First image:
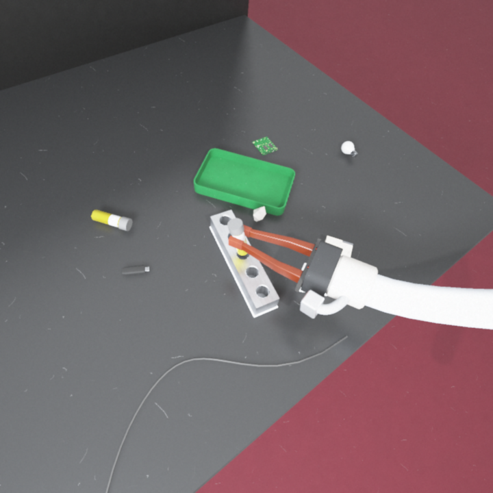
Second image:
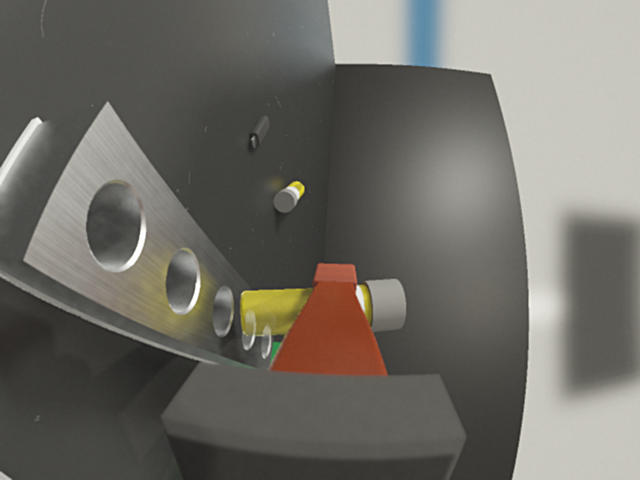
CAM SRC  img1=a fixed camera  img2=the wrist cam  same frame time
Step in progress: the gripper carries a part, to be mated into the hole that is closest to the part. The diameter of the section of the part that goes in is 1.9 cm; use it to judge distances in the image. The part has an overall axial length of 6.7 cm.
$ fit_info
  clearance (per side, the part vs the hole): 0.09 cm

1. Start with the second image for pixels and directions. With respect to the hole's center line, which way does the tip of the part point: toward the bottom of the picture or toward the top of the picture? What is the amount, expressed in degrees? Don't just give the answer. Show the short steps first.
Tip at [243, 313]
50 mm back along its center line: [359, 307]
If it were straight, that would be at [363, 322]
The difference has a component of 15.1 px toward the top of the picture
At about 2.38 px/mm, that's 15.1 / 2.38 = 6.3 mm
Its tail end leans asin(6.3 / 50) = 7° that way, so its tip points toward the bottom of the picture
Answer: 7° down

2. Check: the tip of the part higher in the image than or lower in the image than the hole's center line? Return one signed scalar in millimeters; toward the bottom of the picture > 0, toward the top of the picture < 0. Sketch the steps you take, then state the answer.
Tip at [243, 313], hole at [223, 311]
Gap along the axis ≈ 9.1 mm
Pushed straight in, it lands at [223, 311]
Its miss has a component of 0.0 px toward the bottom of the picture
Scale that way ≈ 2.3 px/mm
Offset = 0.0 / 2.3 = 0.0 mm
Answer: 0.0

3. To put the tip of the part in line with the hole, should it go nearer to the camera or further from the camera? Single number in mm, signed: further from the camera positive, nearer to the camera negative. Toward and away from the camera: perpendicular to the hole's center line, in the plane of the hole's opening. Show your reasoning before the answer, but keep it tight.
The second image: tip at [243, 313], hole at [223, 311]
The first image: tip at [243, 251], hole at [242, 253]
Let g be the gap along the axis, d the offset away from the second image's camera, and s the offset downward in the second image
s ≈ 0.0 mm
In the second image it looks 8.2 mm out along the axis: 0.92 g + 0.4 d = 8.2
In the first image it looks 0.1 mm across the axis (right is positive): -0.69 d + 0.73 s = 0.1
Solving: g = 9.0 mm, d = -0.1 mm
Answer: 0.1

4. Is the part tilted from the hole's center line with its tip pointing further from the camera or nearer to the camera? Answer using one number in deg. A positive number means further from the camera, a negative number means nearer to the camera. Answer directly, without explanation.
-13
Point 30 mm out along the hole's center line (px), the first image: [243, 244]
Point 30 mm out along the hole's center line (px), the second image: [291, 317]
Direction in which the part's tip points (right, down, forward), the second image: [-0.99, 0.03, -0.13]
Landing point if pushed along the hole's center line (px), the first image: [242, 253]
